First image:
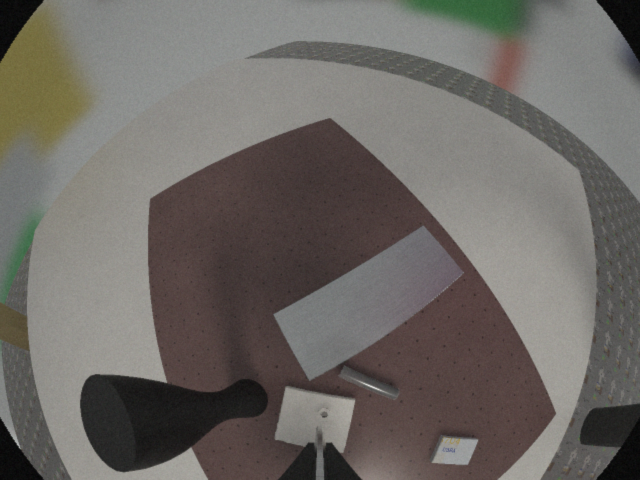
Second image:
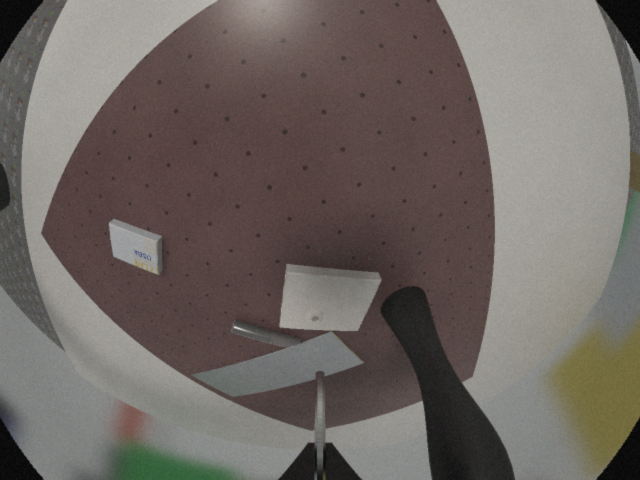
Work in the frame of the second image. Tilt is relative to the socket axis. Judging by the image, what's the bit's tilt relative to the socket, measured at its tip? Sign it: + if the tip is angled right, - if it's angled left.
5°
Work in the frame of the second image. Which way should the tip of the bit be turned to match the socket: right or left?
Left
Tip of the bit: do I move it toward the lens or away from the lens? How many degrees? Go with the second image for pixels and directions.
Away from the lens, 2°
